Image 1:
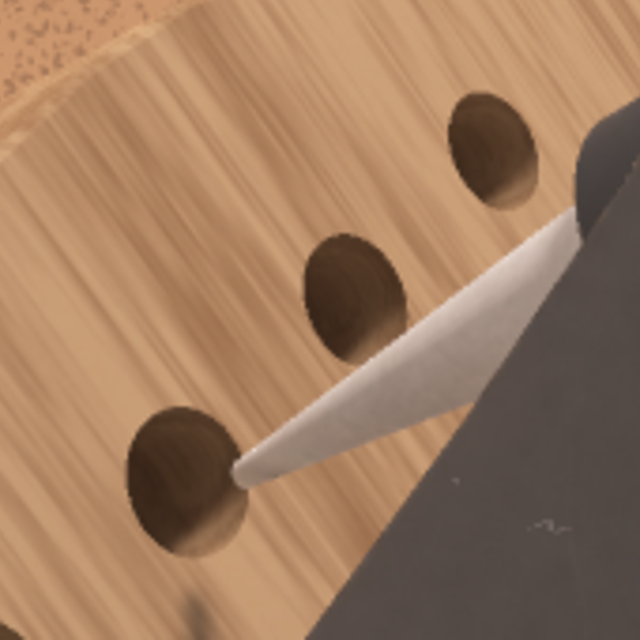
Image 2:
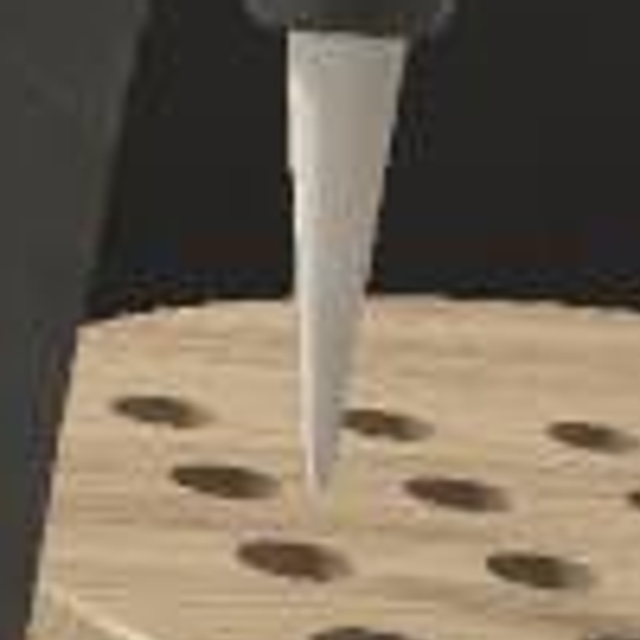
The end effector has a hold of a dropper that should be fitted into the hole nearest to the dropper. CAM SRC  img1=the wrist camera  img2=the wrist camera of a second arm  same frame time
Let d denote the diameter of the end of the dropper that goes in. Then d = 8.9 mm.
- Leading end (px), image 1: x=244, y=474
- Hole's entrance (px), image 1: x=188, y=481
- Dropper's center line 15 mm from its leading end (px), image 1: x=415, y=378
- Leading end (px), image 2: x=319, y=485
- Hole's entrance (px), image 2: x=296, y=560
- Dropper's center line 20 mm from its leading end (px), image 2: x=335, y=220
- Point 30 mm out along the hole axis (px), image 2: x=356, y=172
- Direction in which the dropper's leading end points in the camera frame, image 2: [-0.07, 0.99, 0.15]
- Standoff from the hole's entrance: 6 mm
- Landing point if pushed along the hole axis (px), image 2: x=306, y=568
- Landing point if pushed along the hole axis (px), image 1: x=173, y=503
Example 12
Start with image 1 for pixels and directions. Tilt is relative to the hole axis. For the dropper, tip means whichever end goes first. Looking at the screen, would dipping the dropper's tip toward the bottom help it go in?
No
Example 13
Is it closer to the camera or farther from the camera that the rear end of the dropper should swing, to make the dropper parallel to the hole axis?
Closer
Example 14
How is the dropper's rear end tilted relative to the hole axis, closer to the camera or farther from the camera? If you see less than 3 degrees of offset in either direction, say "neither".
neither
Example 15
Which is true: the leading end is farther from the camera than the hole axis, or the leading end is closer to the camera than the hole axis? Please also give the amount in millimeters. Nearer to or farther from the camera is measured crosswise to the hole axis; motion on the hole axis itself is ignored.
2 mm closer
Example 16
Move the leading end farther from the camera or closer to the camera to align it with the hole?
Farther
